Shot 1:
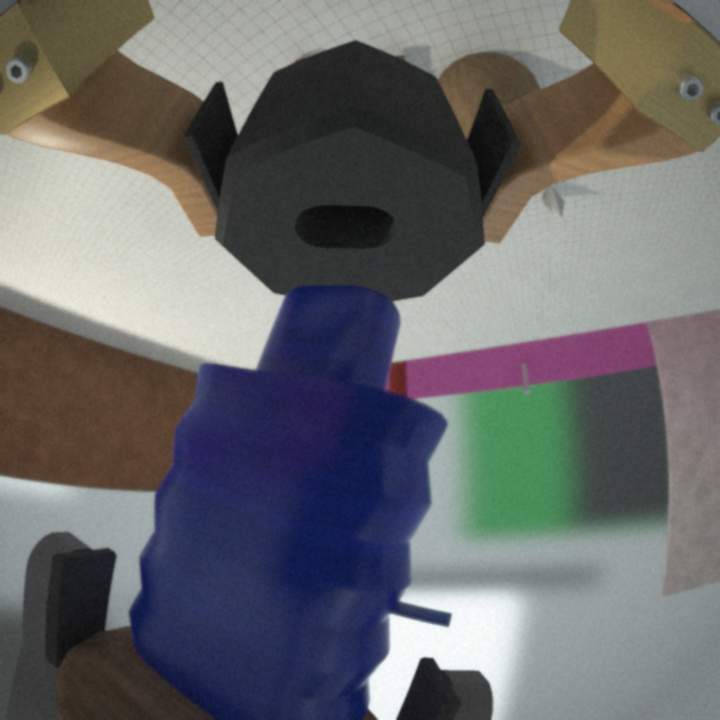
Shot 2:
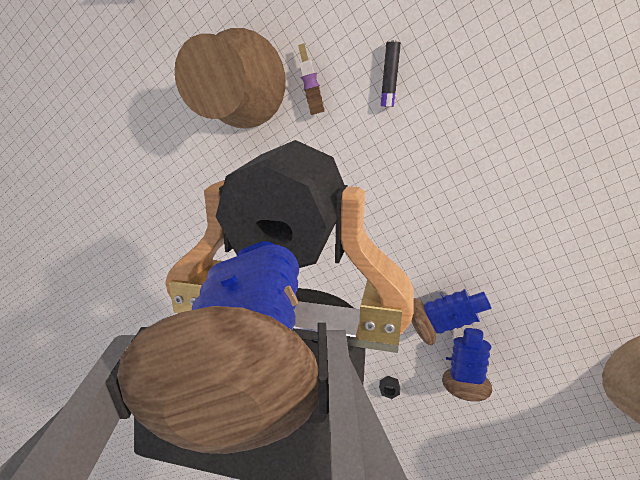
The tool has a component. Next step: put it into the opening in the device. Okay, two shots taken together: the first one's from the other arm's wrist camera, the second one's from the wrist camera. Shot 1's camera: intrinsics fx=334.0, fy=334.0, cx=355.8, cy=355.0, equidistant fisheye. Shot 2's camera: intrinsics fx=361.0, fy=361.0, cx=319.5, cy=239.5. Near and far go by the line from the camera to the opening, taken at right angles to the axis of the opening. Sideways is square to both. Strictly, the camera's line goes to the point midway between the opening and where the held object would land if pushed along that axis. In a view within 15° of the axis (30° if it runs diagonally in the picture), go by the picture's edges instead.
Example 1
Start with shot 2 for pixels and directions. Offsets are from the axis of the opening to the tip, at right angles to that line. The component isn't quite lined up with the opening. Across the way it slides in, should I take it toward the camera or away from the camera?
toward

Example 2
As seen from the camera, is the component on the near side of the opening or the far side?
far

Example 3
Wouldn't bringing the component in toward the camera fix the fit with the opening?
Yes

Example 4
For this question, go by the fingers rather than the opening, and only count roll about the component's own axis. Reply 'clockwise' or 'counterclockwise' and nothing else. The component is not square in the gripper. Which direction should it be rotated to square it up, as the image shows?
clockwise

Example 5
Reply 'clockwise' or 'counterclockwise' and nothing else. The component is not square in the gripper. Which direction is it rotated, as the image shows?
counterclockwise

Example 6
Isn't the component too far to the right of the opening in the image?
Yes

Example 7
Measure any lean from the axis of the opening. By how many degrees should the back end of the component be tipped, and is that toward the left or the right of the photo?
11.3°, toward the left.

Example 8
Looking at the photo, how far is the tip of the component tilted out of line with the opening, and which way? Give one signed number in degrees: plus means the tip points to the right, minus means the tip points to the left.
-11.3°

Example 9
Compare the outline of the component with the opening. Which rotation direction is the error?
Counterclockwise
